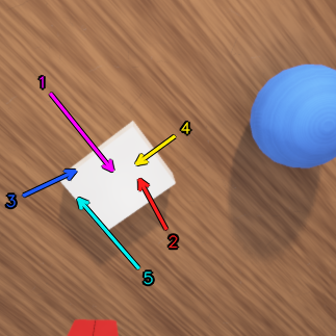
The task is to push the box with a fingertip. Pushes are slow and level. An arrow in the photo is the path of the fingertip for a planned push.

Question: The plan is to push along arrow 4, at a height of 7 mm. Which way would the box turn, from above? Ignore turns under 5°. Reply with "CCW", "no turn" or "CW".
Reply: no turn
